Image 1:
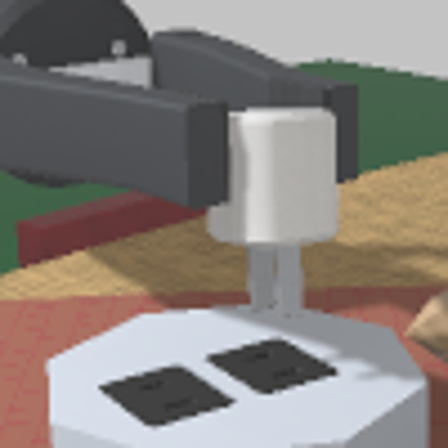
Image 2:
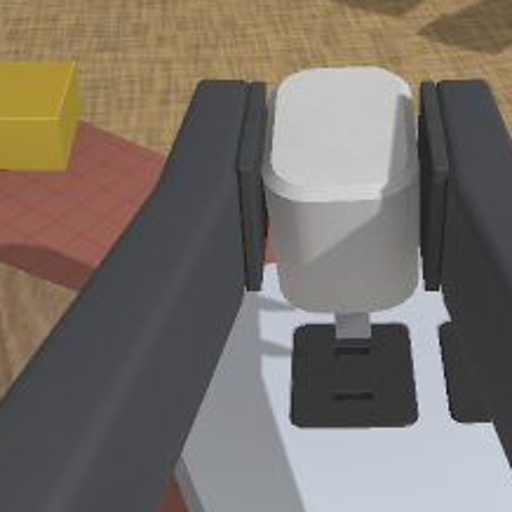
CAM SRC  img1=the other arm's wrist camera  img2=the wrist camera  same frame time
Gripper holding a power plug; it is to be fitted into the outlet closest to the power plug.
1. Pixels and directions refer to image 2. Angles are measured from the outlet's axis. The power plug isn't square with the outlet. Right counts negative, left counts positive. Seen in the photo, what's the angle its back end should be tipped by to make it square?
-3°
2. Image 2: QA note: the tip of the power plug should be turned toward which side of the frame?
Left
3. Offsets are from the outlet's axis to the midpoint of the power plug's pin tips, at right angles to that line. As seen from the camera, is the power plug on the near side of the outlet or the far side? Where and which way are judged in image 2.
far
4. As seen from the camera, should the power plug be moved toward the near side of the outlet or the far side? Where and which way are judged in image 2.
near
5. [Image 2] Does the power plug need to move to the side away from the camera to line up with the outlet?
No
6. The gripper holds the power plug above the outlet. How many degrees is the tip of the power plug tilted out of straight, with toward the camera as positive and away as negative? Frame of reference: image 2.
-9°
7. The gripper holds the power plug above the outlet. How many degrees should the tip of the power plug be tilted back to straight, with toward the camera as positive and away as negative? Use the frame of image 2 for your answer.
+9°
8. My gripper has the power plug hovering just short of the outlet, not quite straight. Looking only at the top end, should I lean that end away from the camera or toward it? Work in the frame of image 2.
Away from the camera.
